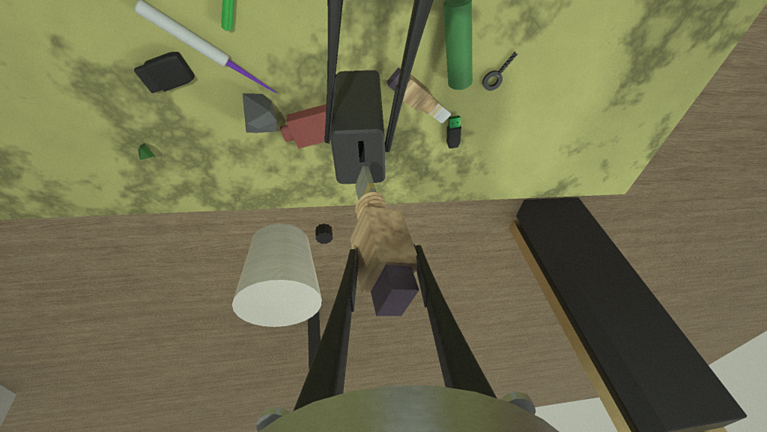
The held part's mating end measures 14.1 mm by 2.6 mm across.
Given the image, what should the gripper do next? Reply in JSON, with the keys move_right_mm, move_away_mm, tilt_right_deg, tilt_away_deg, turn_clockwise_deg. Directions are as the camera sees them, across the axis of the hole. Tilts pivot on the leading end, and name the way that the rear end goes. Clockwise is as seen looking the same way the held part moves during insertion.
{"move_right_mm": 0.2, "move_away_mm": 1.6, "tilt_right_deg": -10, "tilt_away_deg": 1, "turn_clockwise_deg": -22}
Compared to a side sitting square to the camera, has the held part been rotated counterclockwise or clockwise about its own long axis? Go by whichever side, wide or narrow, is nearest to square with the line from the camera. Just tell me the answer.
Clockwise
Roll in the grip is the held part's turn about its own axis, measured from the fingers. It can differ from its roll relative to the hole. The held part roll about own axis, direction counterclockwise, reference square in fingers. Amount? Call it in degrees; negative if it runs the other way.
-23
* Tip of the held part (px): [361, 175]
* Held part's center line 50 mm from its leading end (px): [382, 249]
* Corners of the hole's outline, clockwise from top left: [357, 141], [363, 141], [365, 162], [359, 162]
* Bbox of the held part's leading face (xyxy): [355, 165, 367, 184]
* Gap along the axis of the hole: 22 mm
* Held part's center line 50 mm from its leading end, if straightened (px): [361, 252]
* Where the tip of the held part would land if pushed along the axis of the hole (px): [361, 149]
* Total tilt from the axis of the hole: 10°
